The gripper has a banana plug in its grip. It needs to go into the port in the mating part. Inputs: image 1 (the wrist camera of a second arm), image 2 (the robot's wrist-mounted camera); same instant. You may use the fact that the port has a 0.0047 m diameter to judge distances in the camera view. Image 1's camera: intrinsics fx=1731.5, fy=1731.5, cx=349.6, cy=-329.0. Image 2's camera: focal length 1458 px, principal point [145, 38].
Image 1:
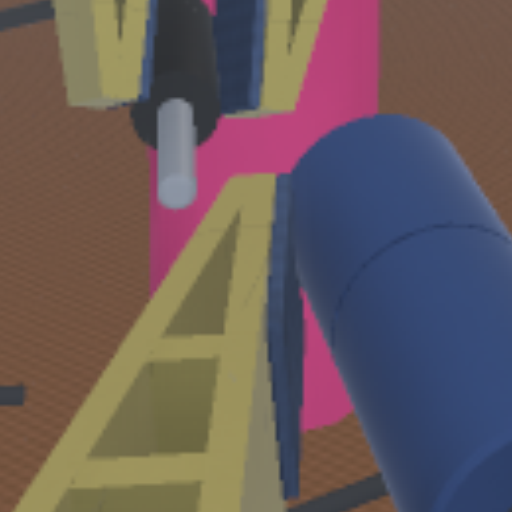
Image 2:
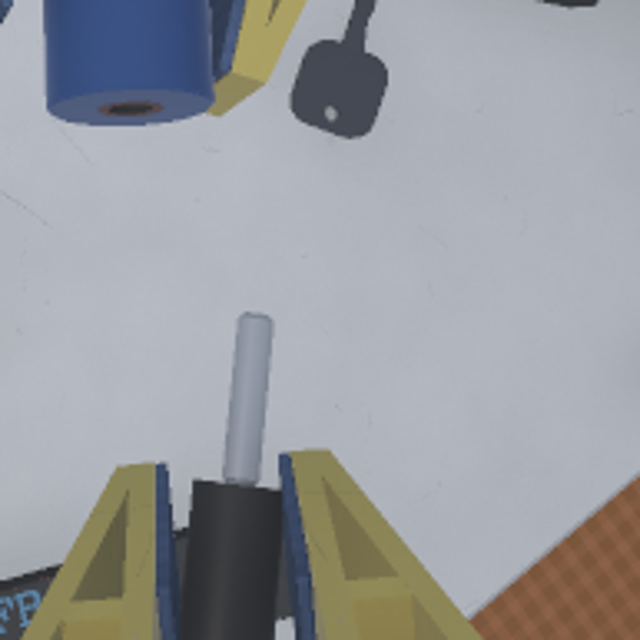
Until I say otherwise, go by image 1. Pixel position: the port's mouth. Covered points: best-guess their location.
[372, 200]

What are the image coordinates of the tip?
[177, 195]

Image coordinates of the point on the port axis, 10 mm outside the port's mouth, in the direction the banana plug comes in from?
[343, 147]

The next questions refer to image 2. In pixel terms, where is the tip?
[256, 314]

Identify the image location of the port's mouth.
[130, 108]

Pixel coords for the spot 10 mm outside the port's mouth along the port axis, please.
[134, 202]

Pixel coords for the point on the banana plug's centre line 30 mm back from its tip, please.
[228, 604]

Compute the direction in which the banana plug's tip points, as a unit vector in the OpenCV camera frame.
[0.12, -0.95, 0.28]

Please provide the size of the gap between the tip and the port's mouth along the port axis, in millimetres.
21 mm

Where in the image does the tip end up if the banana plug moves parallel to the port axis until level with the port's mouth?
[244, 127]

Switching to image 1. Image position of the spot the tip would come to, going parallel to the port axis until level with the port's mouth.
[216, 314]

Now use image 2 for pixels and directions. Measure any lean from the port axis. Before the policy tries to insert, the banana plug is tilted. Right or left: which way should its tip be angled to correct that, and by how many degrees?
Left, 9 degrees

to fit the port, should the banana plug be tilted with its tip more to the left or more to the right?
left

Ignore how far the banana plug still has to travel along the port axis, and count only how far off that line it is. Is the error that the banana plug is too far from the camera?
Yes

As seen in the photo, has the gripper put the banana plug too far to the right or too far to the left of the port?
It has put it too far to the right.

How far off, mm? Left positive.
-12 mm

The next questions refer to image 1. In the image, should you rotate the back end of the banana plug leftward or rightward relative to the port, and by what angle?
Leftward, 8°

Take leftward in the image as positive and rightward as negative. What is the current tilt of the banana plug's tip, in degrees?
8°
